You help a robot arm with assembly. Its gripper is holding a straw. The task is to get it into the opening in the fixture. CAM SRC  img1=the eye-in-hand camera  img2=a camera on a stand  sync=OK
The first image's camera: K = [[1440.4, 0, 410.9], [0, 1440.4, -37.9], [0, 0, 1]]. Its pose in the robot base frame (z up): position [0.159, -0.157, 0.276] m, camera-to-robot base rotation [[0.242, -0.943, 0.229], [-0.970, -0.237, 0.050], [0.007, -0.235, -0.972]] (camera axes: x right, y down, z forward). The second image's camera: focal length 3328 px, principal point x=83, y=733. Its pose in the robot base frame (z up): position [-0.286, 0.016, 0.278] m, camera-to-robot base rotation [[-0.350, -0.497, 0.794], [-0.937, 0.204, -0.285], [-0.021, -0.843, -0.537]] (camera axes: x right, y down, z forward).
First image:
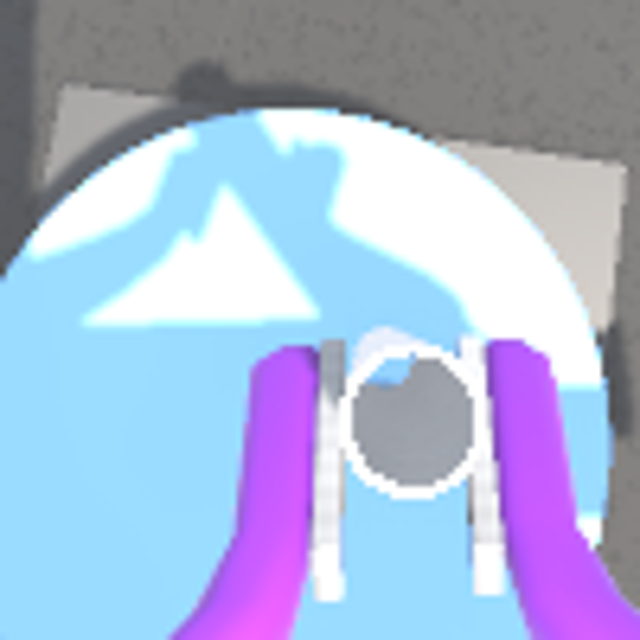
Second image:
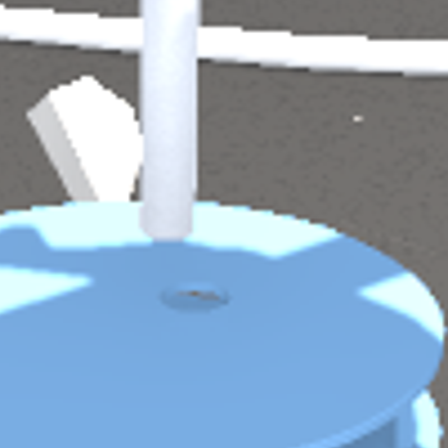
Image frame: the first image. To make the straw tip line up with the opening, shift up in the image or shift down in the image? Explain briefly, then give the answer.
Leading end at x=385, y=358, opening at x=377, y=418
Gap along the axis ≈ 7.8 mm
Pushed straight in, it lands at x=385, y=357
Its miss has a component of 61.3 px up in the image
Scale that way ≈ 7.25 px/mm
Offset = 61.3 / 7.25 = 8.5 mm
Final answer: down
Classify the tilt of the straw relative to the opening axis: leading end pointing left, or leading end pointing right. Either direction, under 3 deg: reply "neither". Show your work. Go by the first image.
Leading end at x=385, y=358
50 mm back along its center line: x=391, y=372
If it were straight, that would be at x=380, y=374
The difference has a component of 11.5 px right
At about 9.49 px/mm, that's 11.5 / 9.49 = 1.2 mm
Its rear end leans asin(1.2 / 50) = 1° that way, so its leading end points left
Final answer: neither
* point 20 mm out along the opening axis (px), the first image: x=375, y=429
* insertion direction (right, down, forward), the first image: [-0.01, 0.23, 0.97]
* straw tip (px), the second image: x=167, y=229
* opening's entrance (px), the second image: x=194, y=296
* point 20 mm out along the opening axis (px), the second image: x=194, y=174
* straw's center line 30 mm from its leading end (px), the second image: x=169, y=41
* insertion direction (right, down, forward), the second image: [0.02, 0.84, 0.54]
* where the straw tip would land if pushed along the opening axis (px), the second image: x=167, y=276
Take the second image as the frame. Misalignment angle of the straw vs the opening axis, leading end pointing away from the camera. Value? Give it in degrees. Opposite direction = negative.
-1
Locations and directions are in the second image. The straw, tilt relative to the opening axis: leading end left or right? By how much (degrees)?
left, 1 deg
